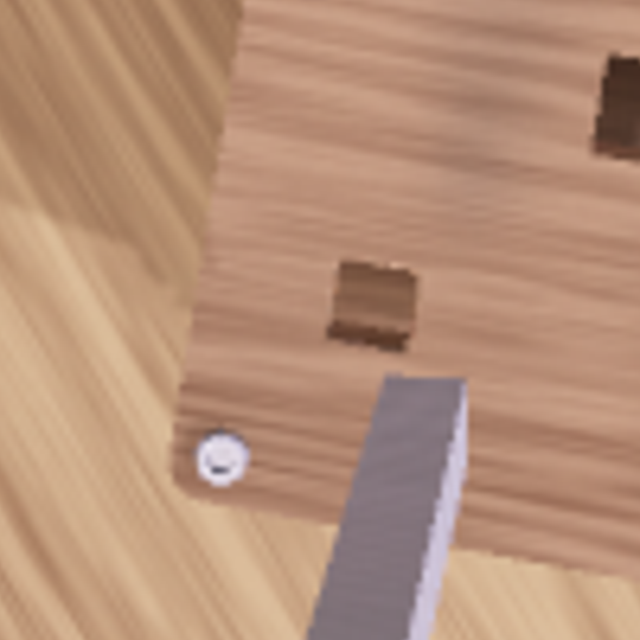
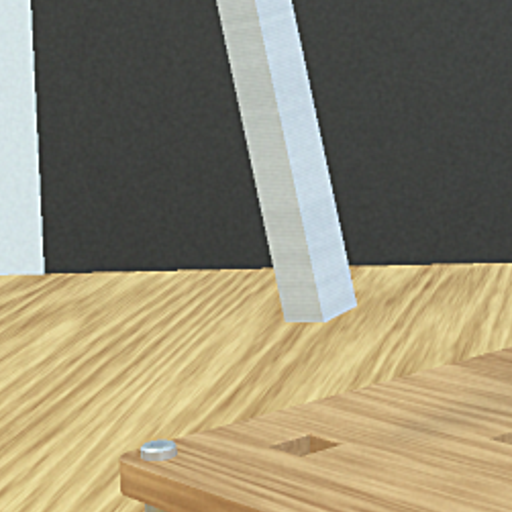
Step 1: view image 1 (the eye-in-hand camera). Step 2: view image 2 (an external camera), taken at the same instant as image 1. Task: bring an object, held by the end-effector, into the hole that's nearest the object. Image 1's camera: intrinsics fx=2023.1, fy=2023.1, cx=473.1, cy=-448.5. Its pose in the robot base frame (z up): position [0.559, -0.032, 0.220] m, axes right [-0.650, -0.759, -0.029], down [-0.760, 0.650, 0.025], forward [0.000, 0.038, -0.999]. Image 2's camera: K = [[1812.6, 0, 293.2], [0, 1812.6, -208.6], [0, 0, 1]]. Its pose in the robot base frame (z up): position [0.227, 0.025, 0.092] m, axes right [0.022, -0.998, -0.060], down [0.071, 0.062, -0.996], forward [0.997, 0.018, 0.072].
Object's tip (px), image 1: (426, 415)
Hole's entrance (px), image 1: (372, 305)
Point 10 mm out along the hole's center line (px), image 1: (364, 346)
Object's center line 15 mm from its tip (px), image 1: (401, 514)
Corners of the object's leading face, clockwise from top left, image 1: (384, 374), (466, 379), (468, 456), (386, 451)
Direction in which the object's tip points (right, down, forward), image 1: [0.12, -0.15, 0.98]
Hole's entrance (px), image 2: (305, 444)
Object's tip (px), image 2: (321, 314)
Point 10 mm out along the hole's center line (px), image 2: (301, 376)
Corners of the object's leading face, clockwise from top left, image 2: (285, 322), (318, 305), (357, 305), (324, 322)
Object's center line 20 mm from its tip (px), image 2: (292, 181)
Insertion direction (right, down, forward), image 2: [0.06, 1.00, -0.07]
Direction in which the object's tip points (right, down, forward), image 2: [0.21, 0.98, -0.04]
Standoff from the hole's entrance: 20.4 mm
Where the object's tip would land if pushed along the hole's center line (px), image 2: (329, 454)
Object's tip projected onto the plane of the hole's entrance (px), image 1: (436, 326)

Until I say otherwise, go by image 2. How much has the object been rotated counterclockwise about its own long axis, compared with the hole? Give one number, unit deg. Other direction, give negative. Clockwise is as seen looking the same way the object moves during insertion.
9.9

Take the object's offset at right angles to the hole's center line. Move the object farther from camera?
Yes

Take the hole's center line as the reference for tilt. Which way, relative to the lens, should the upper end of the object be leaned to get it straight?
Away from the lens

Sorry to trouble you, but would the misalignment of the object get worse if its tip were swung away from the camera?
Yes

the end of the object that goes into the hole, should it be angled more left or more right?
left

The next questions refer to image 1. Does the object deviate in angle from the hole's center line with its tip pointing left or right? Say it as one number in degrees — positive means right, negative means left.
4.1

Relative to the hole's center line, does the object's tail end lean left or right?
Left

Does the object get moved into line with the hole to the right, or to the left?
left

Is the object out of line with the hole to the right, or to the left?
right
